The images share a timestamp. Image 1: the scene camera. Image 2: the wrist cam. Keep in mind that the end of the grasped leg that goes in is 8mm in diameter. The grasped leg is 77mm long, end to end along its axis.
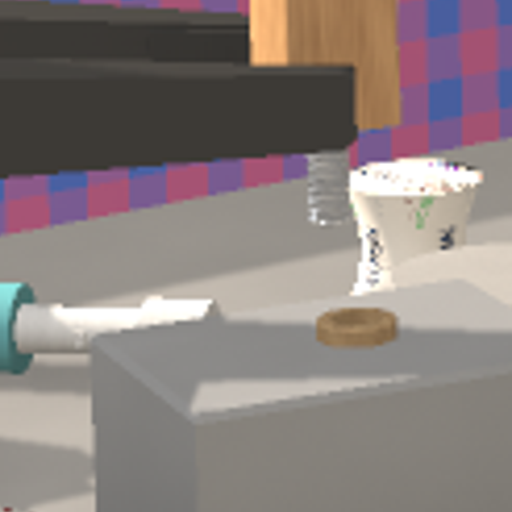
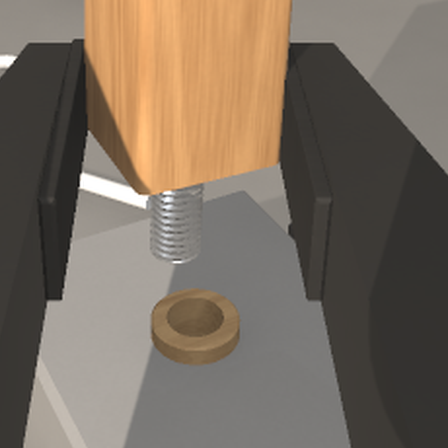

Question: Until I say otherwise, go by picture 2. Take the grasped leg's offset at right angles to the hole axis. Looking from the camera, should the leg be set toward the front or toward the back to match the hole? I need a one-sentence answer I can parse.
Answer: It should be set toward the back.

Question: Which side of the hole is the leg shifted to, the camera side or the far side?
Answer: The camera side, 4.6 mm.

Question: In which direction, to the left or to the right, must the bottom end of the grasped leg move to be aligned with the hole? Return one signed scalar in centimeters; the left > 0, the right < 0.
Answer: -0.33

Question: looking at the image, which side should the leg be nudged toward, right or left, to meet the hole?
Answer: right

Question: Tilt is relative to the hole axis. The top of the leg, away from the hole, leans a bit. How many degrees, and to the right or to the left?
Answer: 2° to the right

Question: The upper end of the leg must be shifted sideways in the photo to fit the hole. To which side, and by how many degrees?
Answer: Left, 2°

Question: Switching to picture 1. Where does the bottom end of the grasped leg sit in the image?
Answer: [330, 220]

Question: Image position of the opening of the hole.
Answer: [356, 318]

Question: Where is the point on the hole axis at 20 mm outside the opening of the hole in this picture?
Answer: [353, 213]

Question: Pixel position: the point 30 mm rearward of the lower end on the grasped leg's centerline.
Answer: [324, 62]

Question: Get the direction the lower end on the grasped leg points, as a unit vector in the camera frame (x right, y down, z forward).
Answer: [0.02, 0.97, 0.23]

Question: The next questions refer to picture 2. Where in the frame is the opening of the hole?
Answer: [195, 316]

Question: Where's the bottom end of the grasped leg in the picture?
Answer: [175, 249]

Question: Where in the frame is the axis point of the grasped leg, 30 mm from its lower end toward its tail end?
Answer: [181, 76]

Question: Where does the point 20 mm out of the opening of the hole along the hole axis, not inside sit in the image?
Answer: [195, 219]

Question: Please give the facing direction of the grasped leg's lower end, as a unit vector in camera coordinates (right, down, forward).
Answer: [-0.03, 0.88, 0.47]

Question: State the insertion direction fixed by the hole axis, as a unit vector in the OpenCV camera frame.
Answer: [0.01, 0.88, 0.47]

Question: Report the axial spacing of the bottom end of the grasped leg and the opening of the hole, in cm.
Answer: 1.78 cm

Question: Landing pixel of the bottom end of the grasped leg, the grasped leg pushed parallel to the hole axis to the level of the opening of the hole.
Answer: [175, 336]

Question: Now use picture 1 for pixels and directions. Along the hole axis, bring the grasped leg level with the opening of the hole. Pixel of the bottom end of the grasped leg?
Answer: [333, 313]
